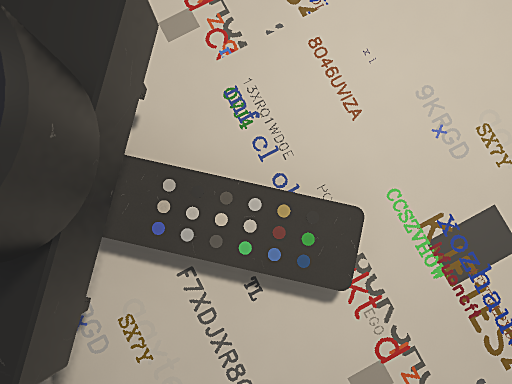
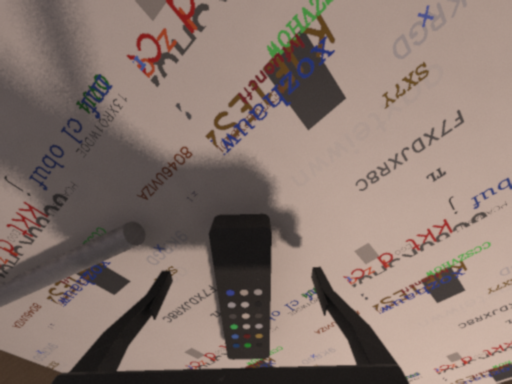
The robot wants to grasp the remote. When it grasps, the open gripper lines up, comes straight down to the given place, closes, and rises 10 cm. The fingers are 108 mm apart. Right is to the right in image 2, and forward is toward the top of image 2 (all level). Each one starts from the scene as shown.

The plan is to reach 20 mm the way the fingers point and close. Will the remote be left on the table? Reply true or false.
false

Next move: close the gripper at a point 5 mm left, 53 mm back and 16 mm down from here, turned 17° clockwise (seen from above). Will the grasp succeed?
Yes

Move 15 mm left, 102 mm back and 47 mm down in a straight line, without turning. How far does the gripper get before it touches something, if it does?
About 60 mm

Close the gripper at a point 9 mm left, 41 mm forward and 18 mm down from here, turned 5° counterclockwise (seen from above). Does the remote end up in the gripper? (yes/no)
no

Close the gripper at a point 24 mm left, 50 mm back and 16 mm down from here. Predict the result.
It's held firmly, and lifts cleanly.

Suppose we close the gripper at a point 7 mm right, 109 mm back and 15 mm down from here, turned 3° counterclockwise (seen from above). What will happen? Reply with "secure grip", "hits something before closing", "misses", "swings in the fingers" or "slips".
secure grip

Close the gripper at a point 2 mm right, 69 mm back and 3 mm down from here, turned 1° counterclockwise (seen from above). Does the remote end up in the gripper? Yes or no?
No

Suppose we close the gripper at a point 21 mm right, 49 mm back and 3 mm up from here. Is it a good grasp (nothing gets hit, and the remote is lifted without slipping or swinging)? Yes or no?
No

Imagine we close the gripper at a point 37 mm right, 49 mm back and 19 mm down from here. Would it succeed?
No

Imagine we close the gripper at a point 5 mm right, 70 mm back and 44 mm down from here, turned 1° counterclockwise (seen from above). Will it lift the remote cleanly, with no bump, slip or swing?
No.

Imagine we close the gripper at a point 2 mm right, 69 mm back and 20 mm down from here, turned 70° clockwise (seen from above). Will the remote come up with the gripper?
No

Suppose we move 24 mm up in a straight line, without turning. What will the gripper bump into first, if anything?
Nothing
